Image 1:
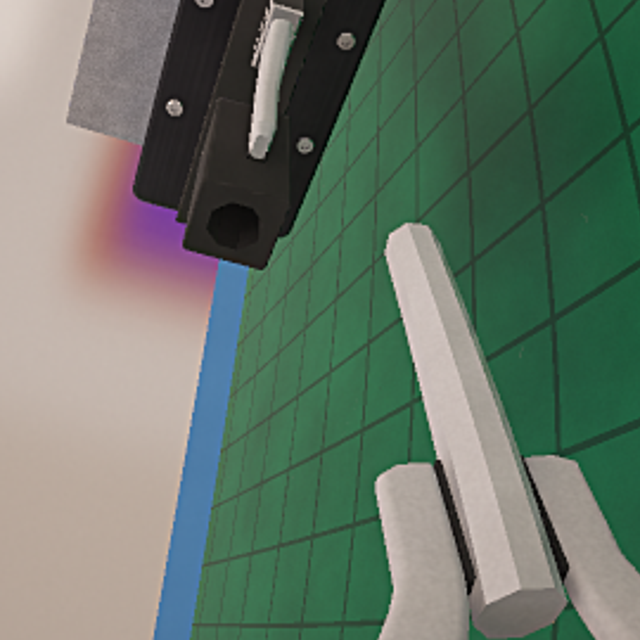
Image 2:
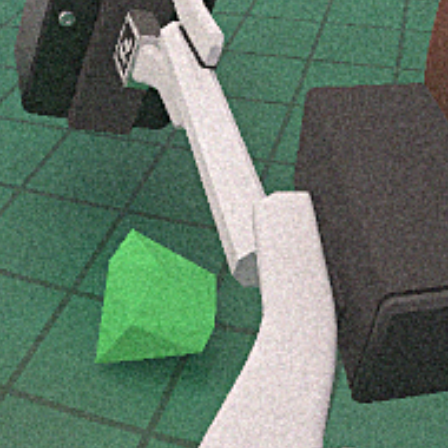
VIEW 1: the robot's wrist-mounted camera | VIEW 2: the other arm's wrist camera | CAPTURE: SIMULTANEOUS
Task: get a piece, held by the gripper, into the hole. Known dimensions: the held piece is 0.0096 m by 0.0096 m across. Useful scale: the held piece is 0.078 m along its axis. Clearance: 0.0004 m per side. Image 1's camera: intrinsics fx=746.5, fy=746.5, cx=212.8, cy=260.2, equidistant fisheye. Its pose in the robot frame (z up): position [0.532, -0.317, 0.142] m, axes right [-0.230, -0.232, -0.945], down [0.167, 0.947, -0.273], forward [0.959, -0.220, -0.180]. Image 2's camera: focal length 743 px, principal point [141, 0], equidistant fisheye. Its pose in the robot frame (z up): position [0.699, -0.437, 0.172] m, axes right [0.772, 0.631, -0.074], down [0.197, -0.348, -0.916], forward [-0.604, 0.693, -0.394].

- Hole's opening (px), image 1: [234, 226]
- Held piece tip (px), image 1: [411, 246]
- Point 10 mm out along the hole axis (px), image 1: [231, 257]
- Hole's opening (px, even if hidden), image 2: [358, 135]
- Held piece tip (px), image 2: [262, 267]
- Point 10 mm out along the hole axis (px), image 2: [341, 95]
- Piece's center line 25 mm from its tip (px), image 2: [228, 174]
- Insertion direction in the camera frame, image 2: [0.02, 0.45, -0.89]
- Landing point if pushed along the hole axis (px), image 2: [266, 290]
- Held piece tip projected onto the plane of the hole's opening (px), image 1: [408, 230]

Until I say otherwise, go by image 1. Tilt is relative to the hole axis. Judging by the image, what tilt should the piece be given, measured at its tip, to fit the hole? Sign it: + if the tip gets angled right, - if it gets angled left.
2°

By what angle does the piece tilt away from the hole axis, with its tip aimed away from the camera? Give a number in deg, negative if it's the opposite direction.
+6

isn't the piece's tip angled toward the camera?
no
